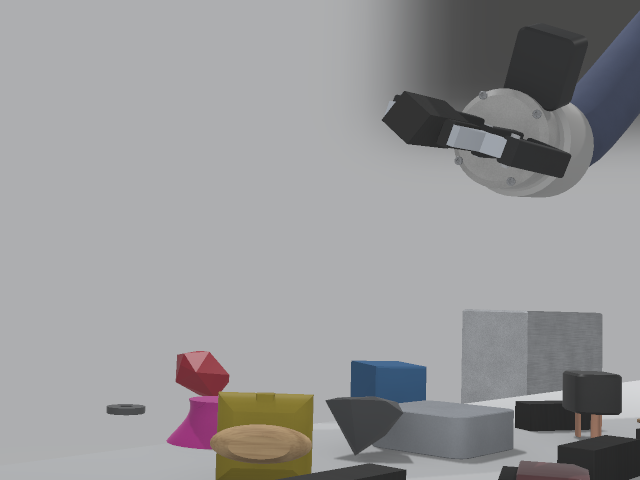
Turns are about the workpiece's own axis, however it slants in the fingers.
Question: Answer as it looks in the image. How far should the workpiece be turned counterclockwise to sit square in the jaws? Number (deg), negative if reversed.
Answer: +21
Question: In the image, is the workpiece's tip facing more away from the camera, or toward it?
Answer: toward
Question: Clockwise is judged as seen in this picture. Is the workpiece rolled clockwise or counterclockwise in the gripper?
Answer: clockwise
